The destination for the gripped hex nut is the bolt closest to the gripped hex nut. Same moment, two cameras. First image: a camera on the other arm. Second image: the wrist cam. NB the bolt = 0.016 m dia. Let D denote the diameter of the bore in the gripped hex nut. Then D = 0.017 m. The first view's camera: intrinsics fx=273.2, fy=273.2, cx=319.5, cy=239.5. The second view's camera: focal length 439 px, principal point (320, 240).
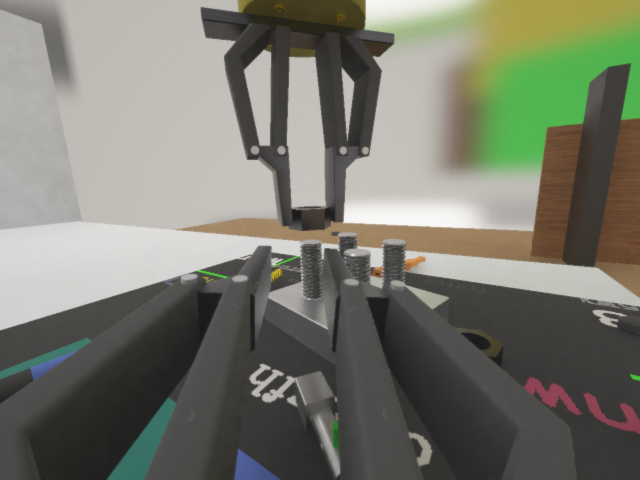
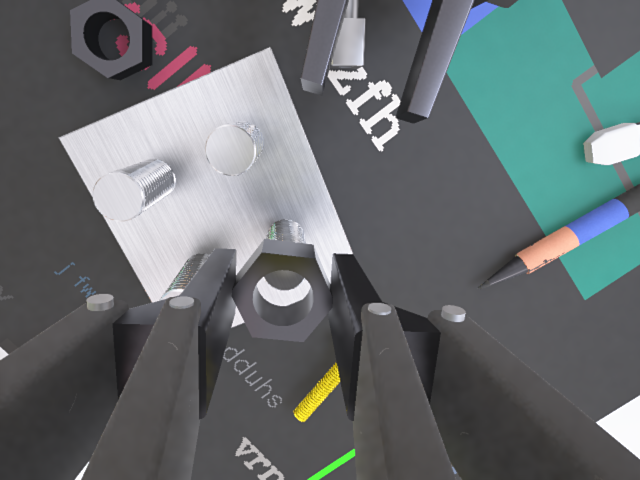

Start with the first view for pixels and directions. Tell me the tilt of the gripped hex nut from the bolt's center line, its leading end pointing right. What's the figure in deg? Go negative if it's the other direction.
0
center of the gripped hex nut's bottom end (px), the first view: (310, 227)
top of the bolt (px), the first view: (310, 241)
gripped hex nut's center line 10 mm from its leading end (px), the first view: (309, 212)
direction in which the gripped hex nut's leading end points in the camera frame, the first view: [0.03, 0.98, 0.20]
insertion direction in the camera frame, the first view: [0.03, 0.98, 0.20]
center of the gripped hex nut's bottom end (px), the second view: (284, 280)
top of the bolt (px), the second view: (284, 269)
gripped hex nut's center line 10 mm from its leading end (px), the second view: (283, 293)
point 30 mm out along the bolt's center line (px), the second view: (282, 308)
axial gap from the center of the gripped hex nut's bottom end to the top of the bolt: 10.0 mm
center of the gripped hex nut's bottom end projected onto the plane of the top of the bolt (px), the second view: (284, 269)
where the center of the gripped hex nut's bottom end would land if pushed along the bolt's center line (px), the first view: (310, 241)
